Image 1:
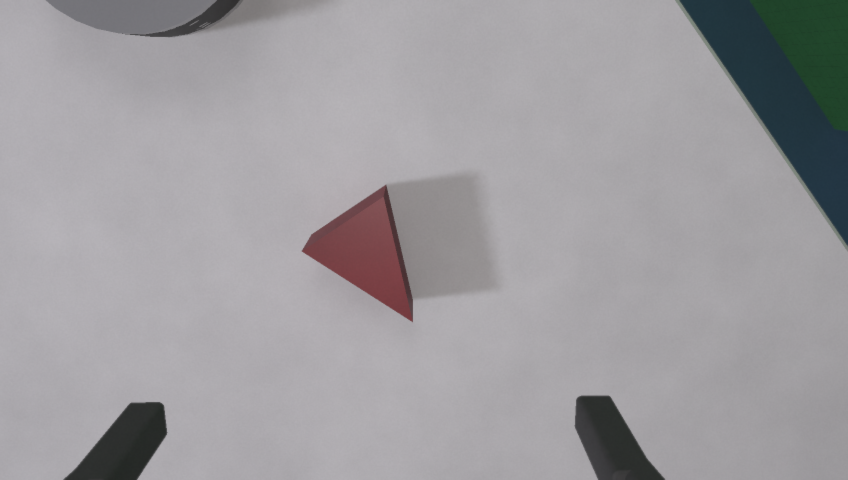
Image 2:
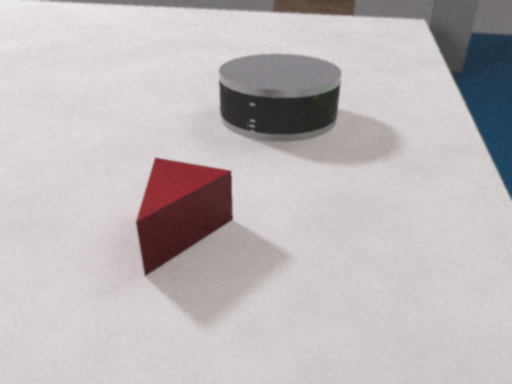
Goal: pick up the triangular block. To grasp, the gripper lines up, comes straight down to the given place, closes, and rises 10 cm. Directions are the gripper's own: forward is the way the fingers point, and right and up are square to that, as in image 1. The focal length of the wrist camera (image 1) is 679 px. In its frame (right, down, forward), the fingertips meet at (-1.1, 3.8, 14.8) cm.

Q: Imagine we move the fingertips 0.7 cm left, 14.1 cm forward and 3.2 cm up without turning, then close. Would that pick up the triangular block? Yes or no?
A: No
